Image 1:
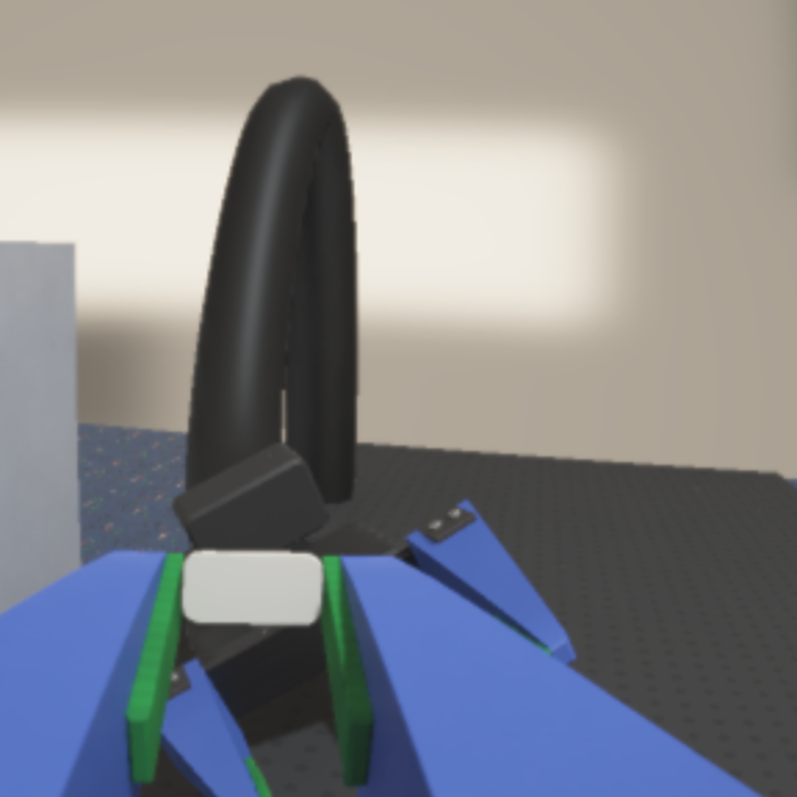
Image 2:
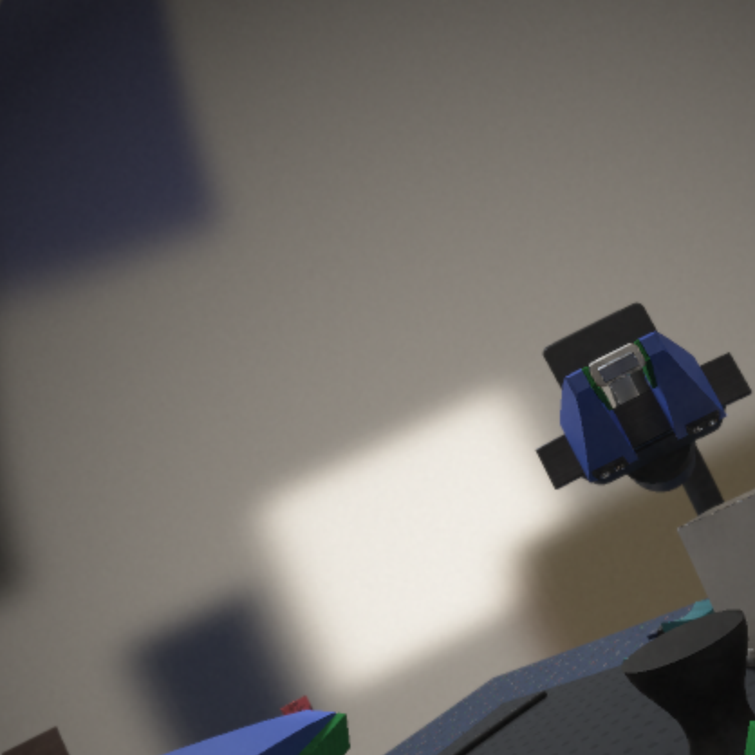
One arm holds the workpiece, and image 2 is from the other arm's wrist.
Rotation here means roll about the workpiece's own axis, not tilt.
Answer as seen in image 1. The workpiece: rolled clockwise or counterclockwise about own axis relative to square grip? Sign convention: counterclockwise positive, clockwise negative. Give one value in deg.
0
